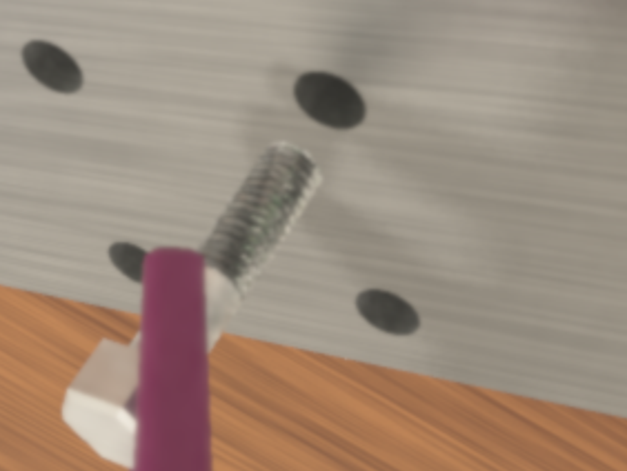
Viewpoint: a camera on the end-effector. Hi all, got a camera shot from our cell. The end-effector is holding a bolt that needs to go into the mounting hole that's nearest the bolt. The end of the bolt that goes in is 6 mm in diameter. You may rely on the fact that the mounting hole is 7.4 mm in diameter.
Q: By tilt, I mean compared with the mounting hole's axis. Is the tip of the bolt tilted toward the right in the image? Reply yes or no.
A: yes

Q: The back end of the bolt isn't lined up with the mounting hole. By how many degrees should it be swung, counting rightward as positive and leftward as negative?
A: +3.4°

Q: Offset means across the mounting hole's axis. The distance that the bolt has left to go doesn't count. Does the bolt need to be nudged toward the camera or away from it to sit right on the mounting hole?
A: Toward it

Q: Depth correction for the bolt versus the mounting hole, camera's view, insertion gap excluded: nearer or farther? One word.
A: nearer

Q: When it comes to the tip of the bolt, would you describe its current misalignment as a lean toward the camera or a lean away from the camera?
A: Toward
